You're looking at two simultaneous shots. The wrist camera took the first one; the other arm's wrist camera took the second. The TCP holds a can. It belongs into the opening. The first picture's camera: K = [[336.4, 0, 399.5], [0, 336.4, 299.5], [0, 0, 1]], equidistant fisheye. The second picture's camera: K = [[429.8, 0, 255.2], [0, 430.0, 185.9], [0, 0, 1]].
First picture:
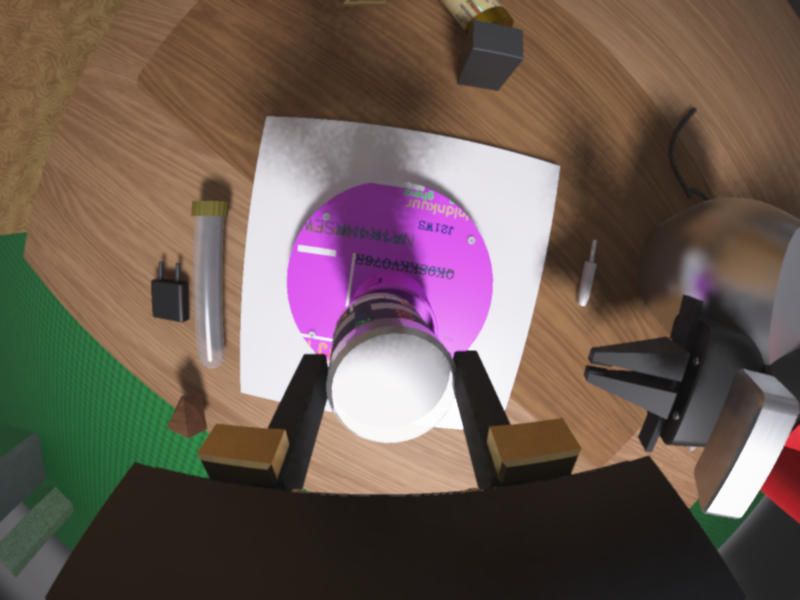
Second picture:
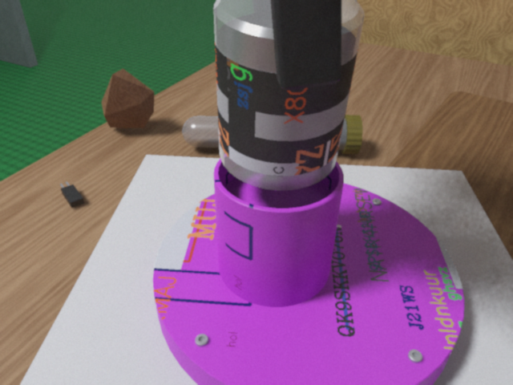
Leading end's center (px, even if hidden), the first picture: (379, 336)
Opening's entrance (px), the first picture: (388, 333)
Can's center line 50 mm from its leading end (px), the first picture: (391, 380)
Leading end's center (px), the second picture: (277, 154)
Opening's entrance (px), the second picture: (278, 170)
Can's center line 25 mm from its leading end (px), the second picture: (281, 99)
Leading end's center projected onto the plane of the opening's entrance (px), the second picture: (277, 164)
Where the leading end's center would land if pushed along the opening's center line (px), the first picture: (379, 333)
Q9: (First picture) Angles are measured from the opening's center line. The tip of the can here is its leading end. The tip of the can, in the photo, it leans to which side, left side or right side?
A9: left
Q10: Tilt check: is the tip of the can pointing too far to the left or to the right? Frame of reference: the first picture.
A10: left
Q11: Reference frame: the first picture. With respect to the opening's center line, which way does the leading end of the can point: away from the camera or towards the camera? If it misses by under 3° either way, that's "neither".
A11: neither
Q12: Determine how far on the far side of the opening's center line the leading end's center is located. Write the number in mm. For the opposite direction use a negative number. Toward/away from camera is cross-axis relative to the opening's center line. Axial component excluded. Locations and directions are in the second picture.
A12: 4.6
